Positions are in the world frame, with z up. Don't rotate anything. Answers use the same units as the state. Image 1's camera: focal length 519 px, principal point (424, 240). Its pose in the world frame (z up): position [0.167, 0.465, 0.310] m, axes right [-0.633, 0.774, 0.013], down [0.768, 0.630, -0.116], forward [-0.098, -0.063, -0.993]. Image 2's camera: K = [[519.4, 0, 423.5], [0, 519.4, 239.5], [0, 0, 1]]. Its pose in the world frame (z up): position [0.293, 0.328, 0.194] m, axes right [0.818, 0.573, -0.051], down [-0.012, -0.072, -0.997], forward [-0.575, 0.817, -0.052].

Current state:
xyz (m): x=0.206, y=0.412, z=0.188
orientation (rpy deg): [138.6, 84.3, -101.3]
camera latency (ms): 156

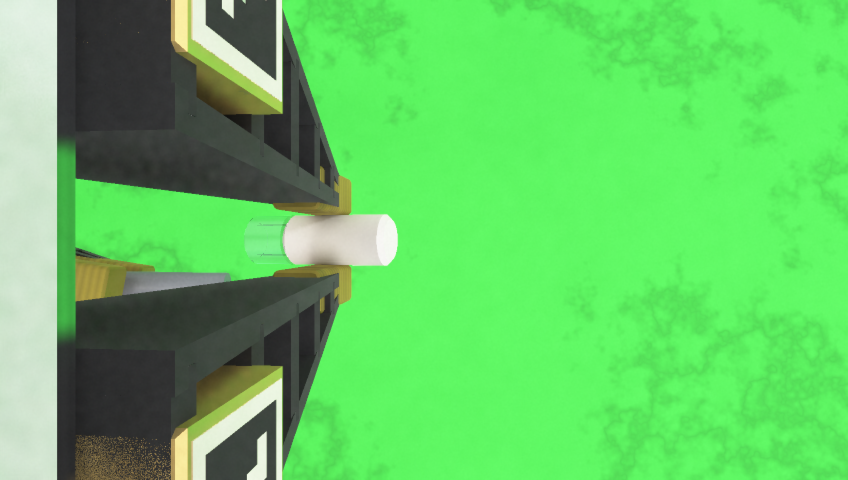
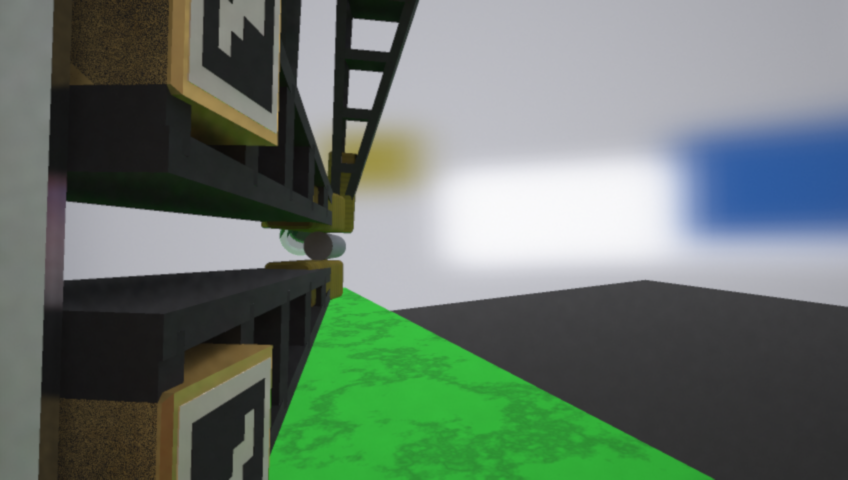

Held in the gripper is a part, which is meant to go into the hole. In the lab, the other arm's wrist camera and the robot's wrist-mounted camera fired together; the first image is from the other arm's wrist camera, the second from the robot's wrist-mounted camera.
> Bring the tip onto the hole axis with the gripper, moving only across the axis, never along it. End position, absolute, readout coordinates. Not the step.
x=0.197, y=0.405, z=0.188
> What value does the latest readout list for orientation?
[138.6, 84.3, -101.3]
